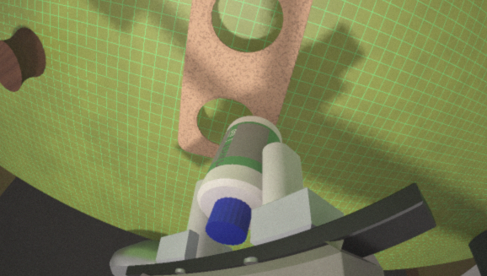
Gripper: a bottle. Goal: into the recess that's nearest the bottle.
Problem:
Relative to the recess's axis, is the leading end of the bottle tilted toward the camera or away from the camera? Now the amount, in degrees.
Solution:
Away, 4°
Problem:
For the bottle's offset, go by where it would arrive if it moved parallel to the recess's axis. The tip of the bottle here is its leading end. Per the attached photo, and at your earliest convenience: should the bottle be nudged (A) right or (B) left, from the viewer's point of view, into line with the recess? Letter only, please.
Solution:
B
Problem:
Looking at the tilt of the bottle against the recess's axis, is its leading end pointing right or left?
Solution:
Right
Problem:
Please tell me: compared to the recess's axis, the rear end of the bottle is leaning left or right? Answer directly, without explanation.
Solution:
Left
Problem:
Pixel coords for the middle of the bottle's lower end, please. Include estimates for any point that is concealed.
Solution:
(254, 138)
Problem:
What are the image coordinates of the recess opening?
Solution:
(225, 125)
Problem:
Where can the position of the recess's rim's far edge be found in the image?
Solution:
(223, 147)
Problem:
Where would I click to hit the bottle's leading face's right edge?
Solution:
(278, 143)
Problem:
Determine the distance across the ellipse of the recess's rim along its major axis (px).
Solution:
60 px
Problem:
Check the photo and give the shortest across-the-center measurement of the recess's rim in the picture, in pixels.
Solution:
48 px
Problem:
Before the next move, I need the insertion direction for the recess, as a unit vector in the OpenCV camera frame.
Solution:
[0.09, -0.44, 0.90]
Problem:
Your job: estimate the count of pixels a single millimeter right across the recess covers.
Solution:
1.8
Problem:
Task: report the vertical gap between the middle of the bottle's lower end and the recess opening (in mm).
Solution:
8.5 mm
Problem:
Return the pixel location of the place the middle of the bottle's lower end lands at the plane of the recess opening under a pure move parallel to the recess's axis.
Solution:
(254, 129)
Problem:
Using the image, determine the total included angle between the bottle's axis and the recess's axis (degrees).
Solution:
8°
